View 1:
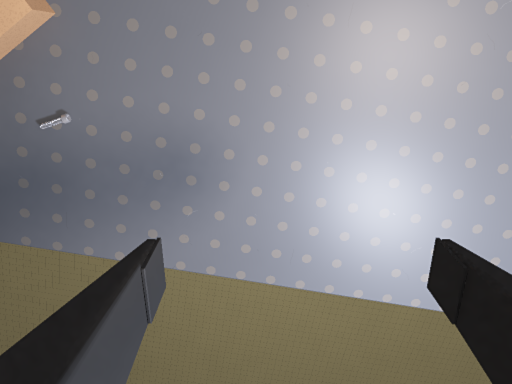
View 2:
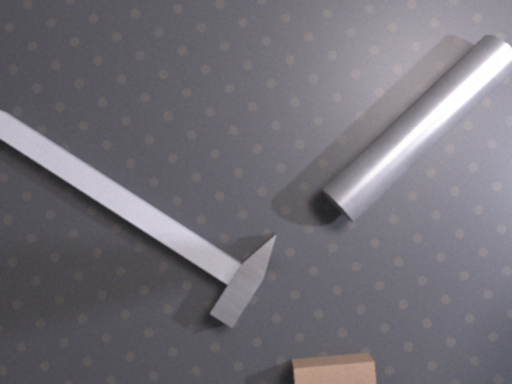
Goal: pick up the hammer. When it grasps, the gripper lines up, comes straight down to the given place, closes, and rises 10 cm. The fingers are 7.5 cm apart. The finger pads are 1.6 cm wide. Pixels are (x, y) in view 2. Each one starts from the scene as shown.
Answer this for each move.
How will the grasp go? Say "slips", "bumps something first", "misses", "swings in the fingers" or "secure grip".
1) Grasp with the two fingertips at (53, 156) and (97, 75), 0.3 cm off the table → bumps something first
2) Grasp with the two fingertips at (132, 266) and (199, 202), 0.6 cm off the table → secure grip
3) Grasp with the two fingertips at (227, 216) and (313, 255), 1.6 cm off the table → secure grip
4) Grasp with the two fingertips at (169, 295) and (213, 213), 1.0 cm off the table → secure grip
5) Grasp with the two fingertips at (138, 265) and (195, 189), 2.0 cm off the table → misses
